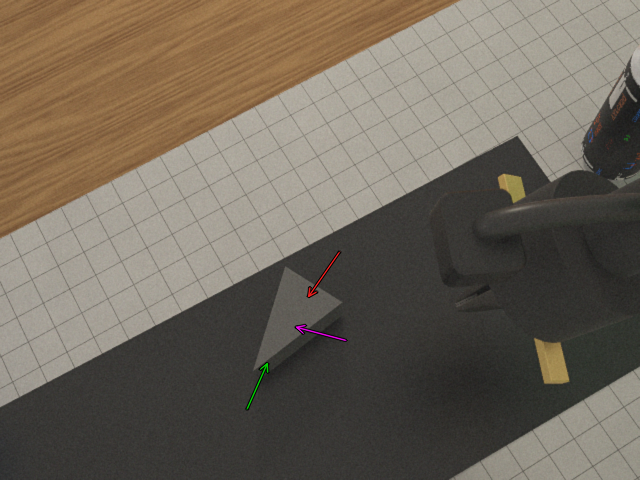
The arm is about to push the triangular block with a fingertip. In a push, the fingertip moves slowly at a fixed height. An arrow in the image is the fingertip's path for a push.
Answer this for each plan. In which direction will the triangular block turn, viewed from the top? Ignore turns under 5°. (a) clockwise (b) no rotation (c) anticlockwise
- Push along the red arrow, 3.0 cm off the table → b
